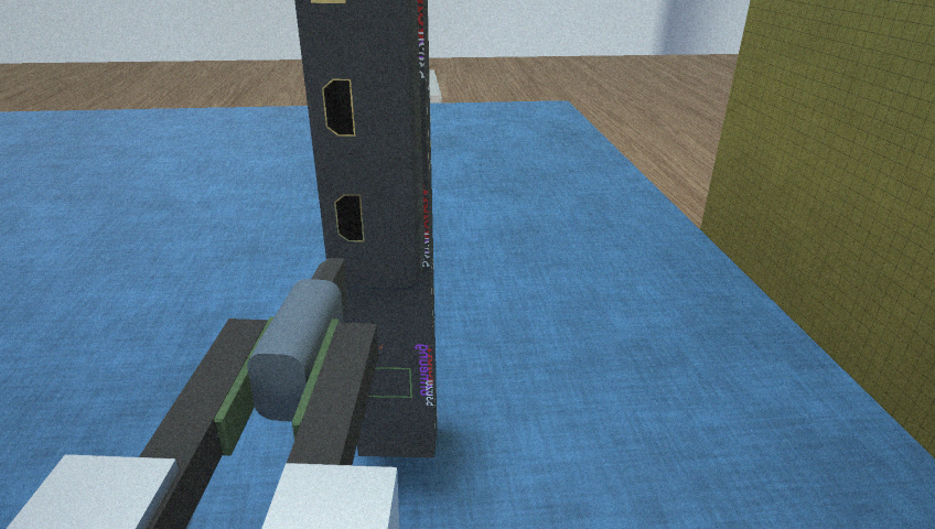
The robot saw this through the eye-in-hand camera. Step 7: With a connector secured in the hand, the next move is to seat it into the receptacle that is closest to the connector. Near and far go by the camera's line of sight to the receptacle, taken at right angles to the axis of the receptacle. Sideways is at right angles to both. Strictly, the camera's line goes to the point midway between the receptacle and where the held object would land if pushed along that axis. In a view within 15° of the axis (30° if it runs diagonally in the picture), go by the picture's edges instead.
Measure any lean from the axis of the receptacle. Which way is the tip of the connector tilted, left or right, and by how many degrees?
Right, 2 degrees

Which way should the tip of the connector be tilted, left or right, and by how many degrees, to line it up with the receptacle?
Left, 2 degrees

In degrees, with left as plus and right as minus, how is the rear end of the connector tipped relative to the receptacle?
+2°

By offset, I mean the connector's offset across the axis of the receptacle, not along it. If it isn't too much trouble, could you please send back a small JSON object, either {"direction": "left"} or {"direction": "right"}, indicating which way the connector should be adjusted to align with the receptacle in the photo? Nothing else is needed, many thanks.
{"direction": "left"}

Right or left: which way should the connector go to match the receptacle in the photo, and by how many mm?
Left, 3.4 mm

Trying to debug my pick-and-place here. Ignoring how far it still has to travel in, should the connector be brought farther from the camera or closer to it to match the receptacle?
Closer

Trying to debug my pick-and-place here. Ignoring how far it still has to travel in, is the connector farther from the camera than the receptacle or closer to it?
Farther
